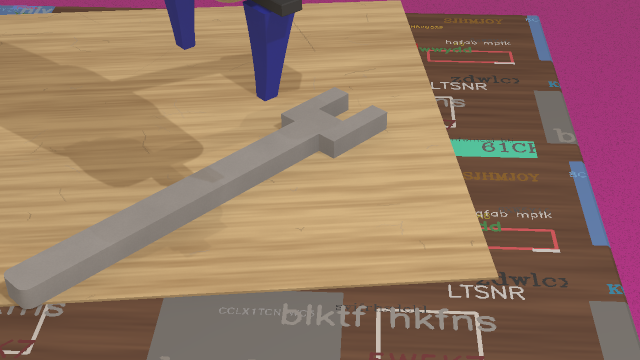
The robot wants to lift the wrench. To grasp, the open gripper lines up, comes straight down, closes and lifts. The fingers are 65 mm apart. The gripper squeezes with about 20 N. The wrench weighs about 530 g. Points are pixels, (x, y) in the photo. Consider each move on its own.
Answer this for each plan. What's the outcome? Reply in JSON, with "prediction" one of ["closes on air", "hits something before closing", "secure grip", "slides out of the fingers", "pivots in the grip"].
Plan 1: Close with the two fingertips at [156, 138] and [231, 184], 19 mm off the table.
{"prediction": "closes on air"}
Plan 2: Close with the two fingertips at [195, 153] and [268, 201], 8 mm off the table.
{"prediction": "secure grip"}
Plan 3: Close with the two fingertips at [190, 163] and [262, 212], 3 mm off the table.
{"prediction": "secure grip"}
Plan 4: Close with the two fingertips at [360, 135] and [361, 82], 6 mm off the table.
{"prediction": "hits something before closing"}
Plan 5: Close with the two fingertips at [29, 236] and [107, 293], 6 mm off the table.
{"prediction": "pivots in the grip"}
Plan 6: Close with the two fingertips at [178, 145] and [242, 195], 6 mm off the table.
{"prediction": "secure grip"}
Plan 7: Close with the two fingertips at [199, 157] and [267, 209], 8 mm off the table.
{"prediction": "secure grip"}
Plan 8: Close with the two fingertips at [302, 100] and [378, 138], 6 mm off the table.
{"prediction": "pivots in the grip"}
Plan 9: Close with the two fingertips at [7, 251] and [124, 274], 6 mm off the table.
{"prediction": "pivots in the grip"}
